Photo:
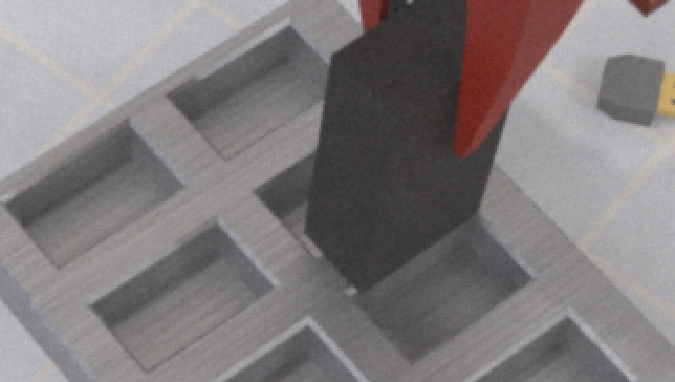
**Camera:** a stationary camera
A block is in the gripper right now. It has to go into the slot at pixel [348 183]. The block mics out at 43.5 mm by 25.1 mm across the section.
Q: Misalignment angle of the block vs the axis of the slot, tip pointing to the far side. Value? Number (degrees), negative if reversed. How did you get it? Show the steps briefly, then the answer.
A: Tip at (391, 223)
50 mm back along its center line: (413, 126)
If it were straight, that would be at (412, 120)
The difference has a component of 5.6 px to the near side
At about 3.19 px/mm, that's 5.6 / 3.19 = 1.8 mm
Its back end leans asin(1.8 / 50) = 2° that way, so its tip points to the far side
Answer: 2
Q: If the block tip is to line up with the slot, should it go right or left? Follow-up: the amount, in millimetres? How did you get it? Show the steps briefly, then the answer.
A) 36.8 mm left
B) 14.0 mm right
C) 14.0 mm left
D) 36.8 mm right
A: Tip at (391, 223), slot at (348, 183)
Gap along the axis ≈ 2.6 mm
Pushed straight in, it lands at (390, 228)
Its miss has a component of 49.1 px right
Scale that way ≈ 3.51 px/mm
Offset = 49.1 / 3.51 = 14.0 mm
Answer: C
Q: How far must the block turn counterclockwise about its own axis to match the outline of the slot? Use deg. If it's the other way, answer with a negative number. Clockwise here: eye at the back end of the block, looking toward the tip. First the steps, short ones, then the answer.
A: Across its tip, its midline runs from (362, 192) to (419, 254)
Matched to the slot, that would run from (363, 192) to (419, 254)
So it's rolled about 1° counterclockwise
Answer: -1
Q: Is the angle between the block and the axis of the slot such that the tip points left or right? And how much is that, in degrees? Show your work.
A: Tip at (391, 223)
50 mm back along its center line: (413, 126)
If it were straight, that would be at (412, 120)
The difference has a component of 1.8 px right
At about 3.85 px/mm, that's 1.8 / 3.85 = 0.5 mm
Its back end leans asin(0.5 / 50) = 1° that way, so its tip points left
Answer: Left, 1 deg
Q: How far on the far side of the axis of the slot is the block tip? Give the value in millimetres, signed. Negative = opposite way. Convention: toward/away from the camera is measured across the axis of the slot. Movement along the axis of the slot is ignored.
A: -12.3
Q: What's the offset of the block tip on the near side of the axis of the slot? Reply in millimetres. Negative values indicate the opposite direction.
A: 12.3
